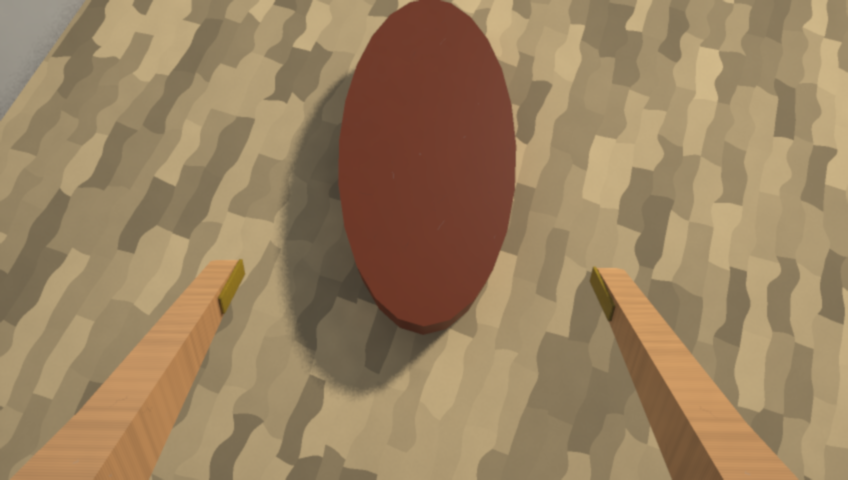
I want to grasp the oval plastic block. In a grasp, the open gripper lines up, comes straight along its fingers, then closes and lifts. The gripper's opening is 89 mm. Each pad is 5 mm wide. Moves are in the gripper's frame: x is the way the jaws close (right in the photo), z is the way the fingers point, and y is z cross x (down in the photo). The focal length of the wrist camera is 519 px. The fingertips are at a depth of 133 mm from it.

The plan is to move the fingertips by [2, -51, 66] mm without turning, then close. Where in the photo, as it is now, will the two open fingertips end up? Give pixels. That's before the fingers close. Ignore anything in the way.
[289, 15] and [571, 22]

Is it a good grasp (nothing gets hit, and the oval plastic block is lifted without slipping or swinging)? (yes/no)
no
